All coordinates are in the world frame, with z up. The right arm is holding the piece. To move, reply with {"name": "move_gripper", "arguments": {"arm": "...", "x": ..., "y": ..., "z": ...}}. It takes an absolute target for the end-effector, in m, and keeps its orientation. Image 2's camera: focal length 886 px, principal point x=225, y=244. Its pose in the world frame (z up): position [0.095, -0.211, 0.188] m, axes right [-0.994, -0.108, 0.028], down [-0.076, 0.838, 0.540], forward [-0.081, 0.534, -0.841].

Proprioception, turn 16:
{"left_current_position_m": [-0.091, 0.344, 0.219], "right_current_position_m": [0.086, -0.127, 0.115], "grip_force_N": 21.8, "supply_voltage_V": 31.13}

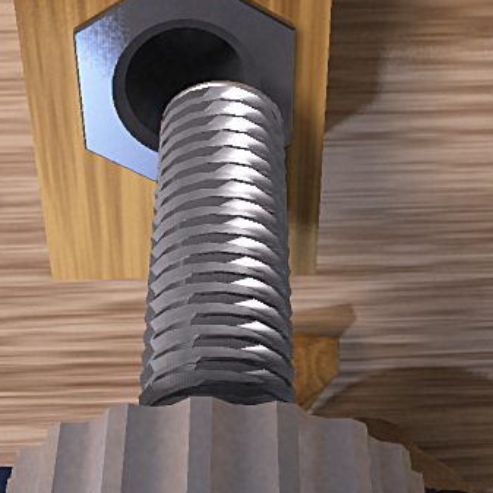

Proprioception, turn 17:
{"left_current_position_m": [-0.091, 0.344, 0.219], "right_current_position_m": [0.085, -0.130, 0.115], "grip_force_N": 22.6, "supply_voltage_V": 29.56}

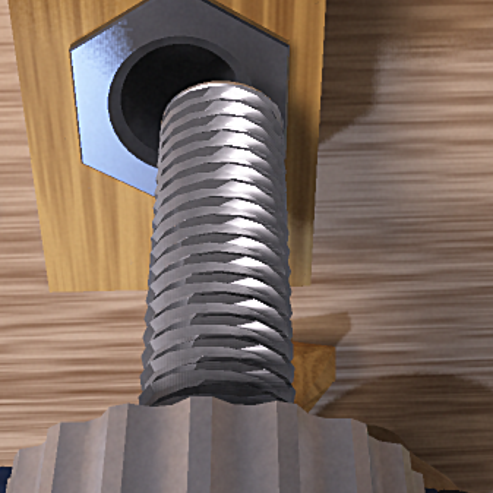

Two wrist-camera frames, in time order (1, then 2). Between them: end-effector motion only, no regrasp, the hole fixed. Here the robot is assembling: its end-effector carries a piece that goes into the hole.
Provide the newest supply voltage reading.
29.56 V
